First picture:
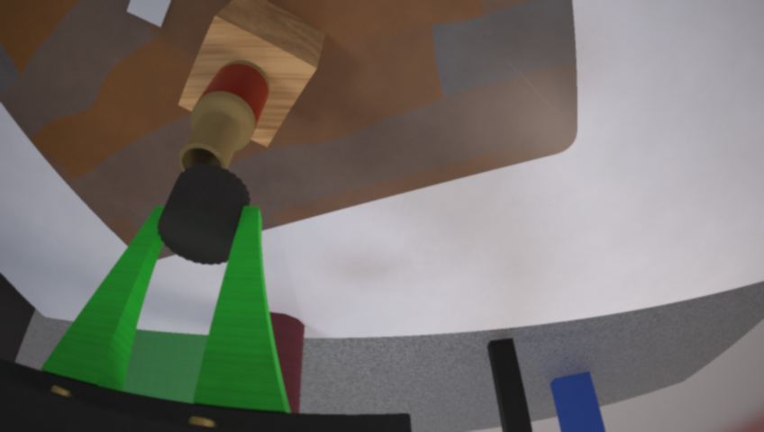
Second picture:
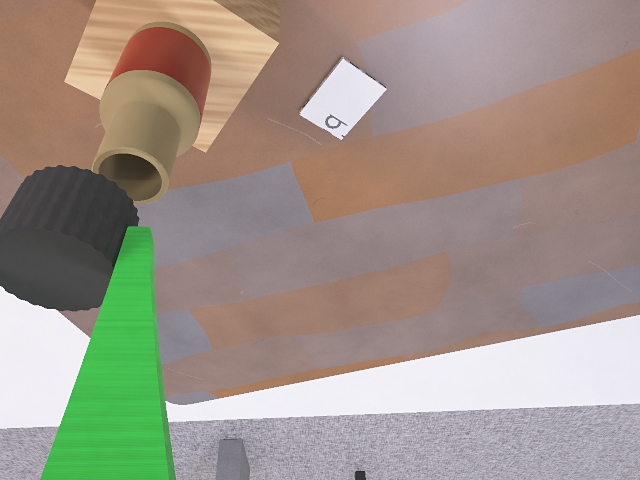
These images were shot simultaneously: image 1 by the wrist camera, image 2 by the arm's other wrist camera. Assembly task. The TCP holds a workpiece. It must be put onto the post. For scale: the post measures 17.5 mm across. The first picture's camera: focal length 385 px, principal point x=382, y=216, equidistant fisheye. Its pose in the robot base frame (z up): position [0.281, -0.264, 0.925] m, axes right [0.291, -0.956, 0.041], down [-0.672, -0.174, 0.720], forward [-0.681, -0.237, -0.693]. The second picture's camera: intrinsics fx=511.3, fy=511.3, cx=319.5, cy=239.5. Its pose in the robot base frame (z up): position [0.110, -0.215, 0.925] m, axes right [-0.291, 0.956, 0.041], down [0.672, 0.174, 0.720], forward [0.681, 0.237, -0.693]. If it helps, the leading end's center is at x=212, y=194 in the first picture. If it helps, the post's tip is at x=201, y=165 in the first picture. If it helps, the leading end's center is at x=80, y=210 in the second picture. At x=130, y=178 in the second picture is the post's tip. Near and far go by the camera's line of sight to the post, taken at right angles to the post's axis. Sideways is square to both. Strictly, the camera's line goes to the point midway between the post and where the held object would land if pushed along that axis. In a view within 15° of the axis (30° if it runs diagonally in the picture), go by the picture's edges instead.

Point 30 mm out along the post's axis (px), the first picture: x=172, y=232
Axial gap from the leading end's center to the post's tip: 12.9 mm
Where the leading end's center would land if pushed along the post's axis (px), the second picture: x=96, y=173
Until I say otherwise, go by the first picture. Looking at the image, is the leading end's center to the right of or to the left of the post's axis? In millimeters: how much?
7.1 mm right
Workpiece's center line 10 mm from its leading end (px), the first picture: x=204, y=218
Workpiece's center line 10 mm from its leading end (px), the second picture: x=65, y=244
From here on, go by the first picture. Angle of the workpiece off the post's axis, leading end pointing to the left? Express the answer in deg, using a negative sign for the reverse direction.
+1
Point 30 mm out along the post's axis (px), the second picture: x=97, y=275
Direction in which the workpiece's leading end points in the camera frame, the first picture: [-0.05, -0.73, 0.68]
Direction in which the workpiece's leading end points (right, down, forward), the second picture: [-0.03, -0.71, 0.70]
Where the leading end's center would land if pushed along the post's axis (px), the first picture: x=223, y=167
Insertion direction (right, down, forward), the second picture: [-0.04, -0.72, 0.69]
